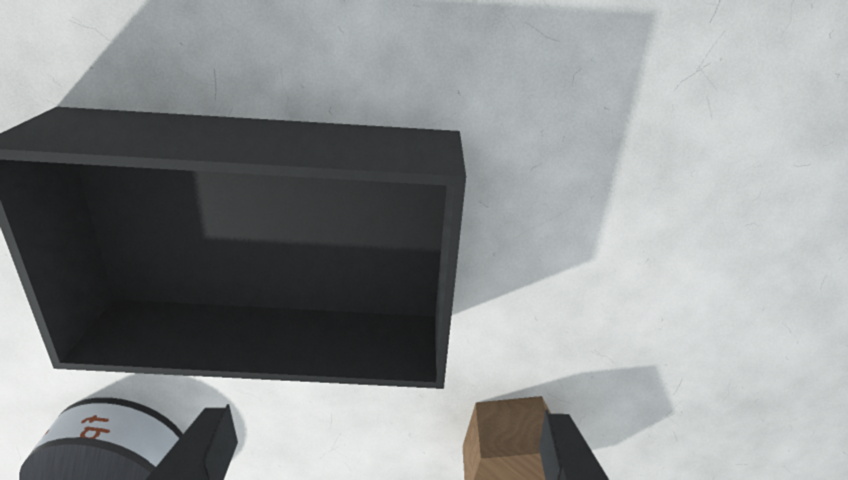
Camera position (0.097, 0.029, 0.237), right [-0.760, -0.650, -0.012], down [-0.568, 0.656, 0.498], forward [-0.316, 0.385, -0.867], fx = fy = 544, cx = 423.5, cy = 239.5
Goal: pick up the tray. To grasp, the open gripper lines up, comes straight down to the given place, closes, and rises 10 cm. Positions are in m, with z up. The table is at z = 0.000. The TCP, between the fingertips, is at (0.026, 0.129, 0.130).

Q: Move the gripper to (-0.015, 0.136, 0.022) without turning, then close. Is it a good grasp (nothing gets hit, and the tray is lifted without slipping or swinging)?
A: Yes

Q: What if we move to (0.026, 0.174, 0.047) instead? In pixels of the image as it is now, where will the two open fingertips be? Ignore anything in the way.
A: (240, 328) and (435, 332)

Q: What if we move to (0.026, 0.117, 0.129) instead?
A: (258, 395) and (572, 401)

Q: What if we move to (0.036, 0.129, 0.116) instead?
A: (219, 370) and (509, 375)

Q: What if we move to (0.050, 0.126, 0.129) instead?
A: (166, 372) and (489, 378)
